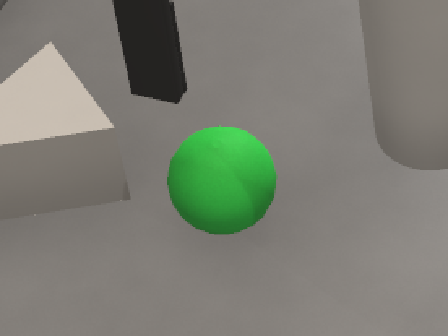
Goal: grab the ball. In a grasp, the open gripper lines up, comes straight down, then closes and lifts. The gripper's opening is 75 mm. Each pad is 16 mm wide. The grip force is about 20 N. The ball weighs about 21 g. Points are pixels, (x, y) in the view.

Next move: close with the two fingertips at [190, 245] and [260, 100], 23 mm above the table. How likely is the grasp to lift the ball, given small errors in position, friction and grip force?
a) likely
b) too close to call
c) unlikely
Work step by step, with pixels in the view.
Way in: clear.
The fingers overlap it by 18 mm from their tips.
Width at the pads: 39 mm
Once gripped, the pads press on it about 10° from head-on.
Weight: about 21 g
Center of mass: [222, 180], 1 mm horizontally from the middle of where it's gripped
The pads can hold that.
Answer: a
